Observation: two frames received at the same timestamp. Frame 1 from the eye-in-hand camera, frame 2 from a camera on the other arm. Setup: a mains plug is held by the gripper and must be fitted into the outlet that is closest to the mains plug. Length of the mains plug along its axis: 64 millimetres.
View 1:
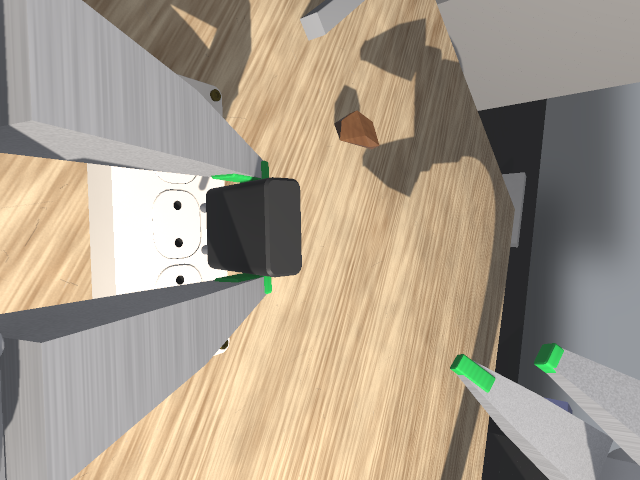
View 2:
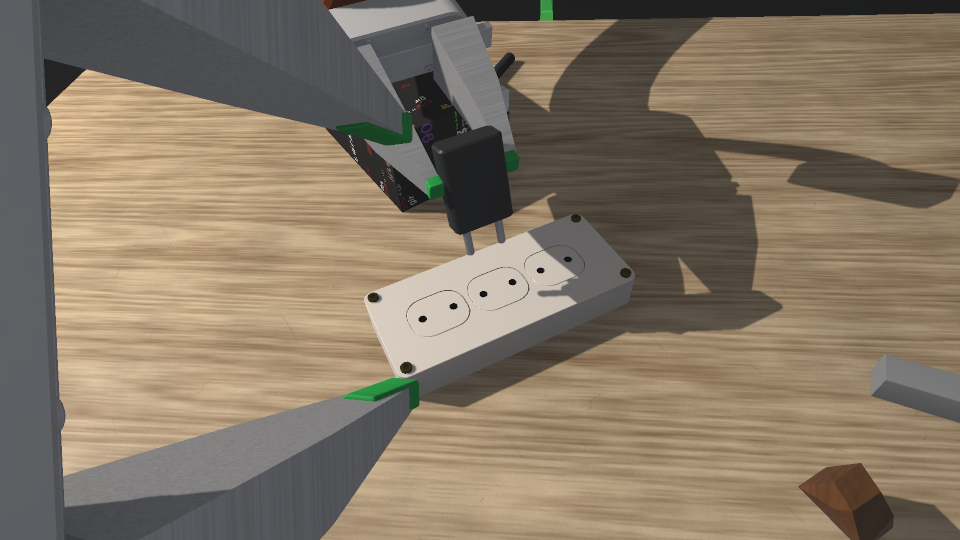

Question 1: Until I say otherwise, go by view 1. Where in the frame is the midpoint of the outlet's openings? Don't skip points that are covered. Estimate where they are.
(178, 224)
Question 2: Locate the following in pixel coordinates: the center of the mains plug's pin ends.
(204, 228)
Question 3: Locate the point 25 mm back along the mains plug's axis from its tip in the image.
(230, 228)
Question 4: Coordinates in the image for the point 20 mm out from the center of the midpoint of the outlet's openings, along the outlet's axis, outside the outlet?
(203, 223)
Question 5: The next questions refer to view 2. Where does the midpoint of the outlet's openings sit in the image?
(498, 288)
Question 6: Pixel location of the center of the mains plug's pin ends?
(486, 247)
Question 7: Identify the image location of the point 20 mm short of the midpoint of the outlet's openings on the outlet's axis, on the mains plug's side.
(497, 264)
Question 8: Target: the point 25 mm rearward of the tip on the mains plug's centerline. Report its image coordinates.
(479, 208)
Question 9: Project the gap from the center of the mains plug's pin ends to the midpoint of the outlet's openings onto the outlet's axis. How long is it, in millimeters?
29 mm
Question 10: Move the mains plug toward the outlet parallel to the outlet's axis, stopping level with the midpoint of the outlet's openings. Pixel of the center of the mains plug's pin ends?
(488, 282)
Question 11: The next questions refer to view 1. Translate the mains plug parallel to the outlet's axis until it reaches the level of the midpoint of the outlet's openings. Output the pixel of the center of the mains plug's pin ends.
(167, 229)
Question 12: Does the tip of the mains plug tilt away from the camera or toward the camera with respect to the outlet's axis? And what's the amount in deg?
Away, 14.0°
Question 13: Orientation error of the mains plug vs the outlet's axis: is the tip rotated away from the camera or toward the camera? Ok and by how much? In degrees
Away, 14.0°
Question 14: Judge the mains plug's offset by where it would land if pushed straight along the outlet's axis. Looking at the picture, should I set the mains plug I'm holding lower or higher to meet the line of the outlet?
higher
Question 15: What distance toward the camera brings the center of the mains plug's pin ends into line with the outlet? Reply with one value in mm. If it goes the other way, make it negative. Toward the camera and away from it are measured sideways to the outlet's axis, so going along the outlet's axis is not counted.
-7
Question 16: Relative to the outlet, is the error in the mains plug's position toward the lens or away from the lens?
Toward the lens
